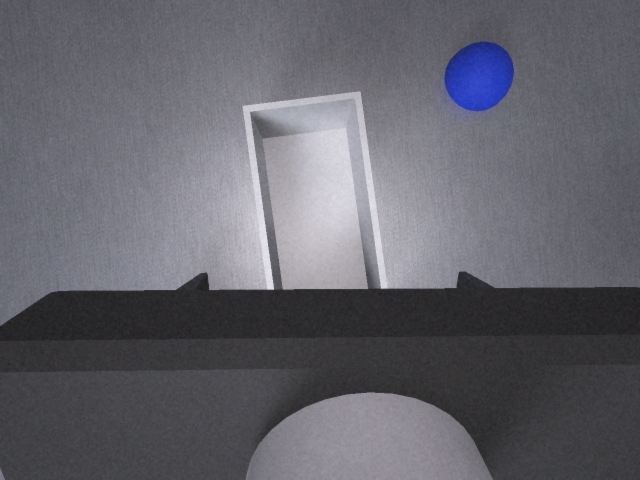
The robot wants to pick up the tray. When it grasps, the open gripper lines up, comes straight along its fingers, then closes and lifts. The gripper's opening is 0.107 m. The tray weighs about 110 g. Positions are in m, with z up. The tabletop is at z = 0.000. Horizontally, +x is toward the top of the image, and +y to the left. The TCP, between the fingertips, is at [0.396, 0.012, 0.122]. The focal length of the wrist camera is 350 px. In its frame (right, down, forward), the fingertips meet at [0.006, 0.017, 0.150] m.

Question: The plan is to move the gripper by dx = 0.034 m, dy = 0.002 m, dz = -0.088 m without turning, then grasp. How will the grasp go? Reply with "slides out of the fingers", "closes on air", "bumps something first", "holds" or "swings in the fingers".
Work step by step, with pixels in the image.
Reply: Open fingertips: [243, 216] and [400, 216]
Their height above the table: 0.034 m
Way in: clear.
The fingers overlap it by 0.027 m from their tips.
Width at the pads: 0.075 m
Once gripped, the pads press on it about 5° from head-on.
Weight: about 110 g
Center of mass: [316, 218]
The pads can hold that.
Answer: holds
